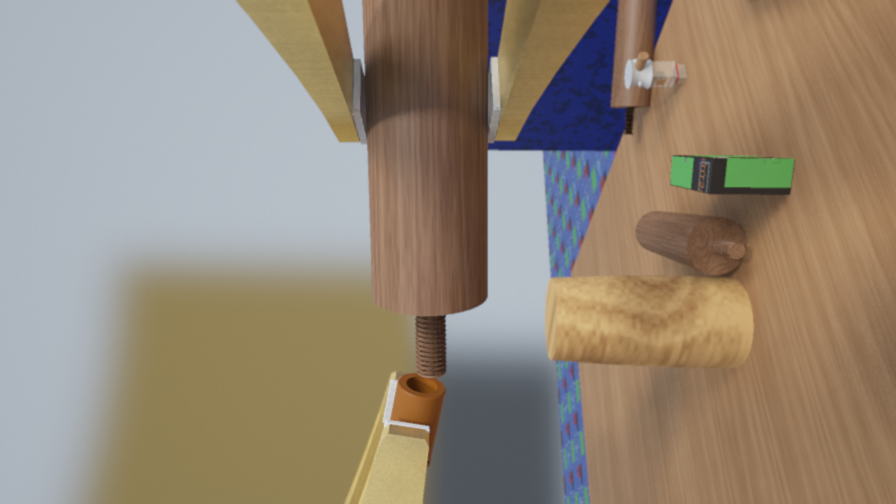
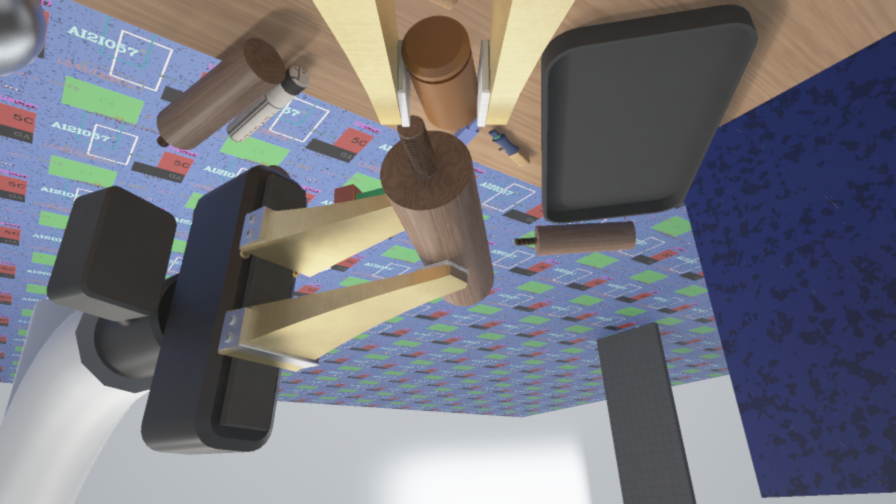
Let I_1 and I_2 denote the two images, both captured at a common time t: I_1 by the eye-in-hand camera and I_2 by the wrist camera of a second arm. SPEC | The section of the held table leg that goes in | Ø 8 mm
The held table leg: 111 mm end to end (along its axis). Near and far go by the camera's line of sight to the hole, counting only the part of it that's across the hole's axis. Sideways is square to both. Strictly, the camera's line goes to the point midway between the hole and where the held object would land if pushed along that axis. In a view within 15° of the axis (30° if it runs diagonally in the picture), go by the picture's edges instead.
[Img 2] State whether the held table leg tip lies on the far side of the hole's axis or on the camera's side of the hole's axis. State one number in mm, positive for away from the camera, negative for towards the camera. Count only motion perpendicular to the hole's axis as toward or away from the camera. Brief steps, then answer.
Img 2: tip at (410, 126), hole at (452, 104)
Img 1: tip at (431, 371), hole at (421, 384)
Let g be the gap along the axis, d the offset away from img 2's camera, and s the offset to the right in img 2
s ≈ -12.2 mm
In img 2 it looks 2.0 mm out along the axis: 0.48 g - 0.87 d - 0.08 s = 2.0
In img 1 it looks 3.7 mm out along the axis: 0.88 g - 0.12 d + 0.46 s = 3.7
Solving: g = 11.3 mm, d = 5.0 mm
Answer: +5.0

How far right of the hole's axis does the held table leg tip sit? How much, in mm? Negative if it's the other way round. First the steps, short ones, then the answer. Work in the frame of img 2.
Tip at (410, 126), hole at (452, 104)
Gap along the axis ≈ 11.4 mm
Pushed straight in, it lands at (400, 106)
Its miss has a component of 49.0 px left
Scale that way ≈ 4.03 px/mm
Offset = 49.0 / 4.03 = 12.2 mm
Answer: -12.2

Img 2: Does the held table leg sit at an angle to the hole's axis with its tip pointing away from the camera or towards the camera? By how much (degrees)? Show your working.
Tip at (410, 126)
50 mm back along its center line: (441, 214)
If it were straight, that would be at (441, 187)
The difference has a component of 25.6 px towards the camera
At about 2.66 px/mm, that's 25.6 / 2.66 = 9.6 mm
Its tail end leans asin(9.6 / 50) = 11° that way, so its tip points away from the camera
Answer: away, 11 degrees
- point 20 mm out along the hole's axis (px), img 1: (434, 321)
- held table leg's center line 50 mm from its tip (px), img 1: (428, 178)
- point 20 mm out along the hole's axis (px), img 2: (462, 138)
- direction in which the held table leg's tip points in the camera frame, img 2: [-0.17, -0.41, -0.90]
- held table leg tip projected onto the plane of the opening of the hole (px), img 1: (423, 409)

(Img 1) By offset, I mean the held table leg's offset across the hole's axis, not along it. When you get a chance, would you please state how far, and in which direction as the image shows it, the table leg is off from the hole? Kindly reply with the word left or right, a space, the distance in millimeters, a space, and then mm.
right 1.9 mm

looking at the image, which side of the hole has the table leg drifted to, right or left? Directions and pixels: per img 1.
right

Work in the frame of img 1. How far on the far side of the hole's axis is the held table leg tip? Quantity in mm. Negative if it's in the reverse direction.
-13.1
